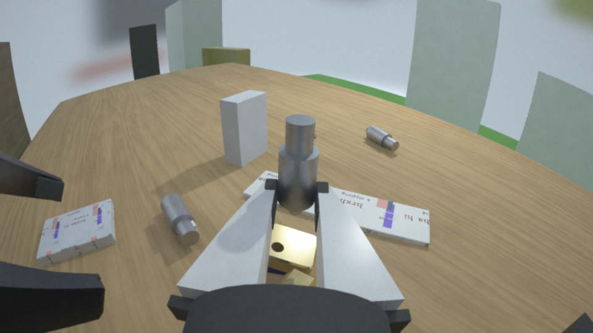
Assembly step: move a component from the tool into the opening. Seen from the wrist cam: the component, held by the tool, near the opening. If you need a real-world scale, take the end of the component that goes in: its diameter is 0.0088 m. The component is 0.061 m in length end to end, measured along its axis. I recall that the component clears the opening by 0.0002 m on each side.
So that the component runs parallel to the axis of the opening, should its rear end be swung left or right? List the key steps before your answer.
Tip at (295, 211)
50 mm back along its center line: (299, 139)
If it were straight, that would be at (319, 142)
The difference has a component of 19.8 px left
At about 1.91 px/mm, that's 19.8 / 1.91 = 10.4 mm
Its rear end leans asin(10.4 / 50) = 12° that way, so its tip points right
=> Right

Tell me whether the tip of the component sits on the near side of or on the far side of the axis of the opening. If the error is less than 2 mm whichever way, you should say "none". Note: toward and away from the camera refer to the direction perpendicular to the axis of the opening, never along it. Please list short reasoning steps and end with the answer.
Tip at (295, 211), opening at (277, 247)
Gap along the axis ≈ 30.8 mm
Pushed straight in, it lands at (284, 241)
Its miss has a component of 7.6 px to the far side
Scale that way ≈ 1.06 px/mm
Offset = 7.6 / 1.06 = 7.2 mm
=> Far side
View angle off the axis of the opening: 40 degrees
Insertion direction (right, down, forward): [-0.26, 0.81, 0.52]
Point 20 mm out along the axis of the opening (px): (284, 228)
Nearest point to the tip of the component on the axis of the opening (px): (288, 216)
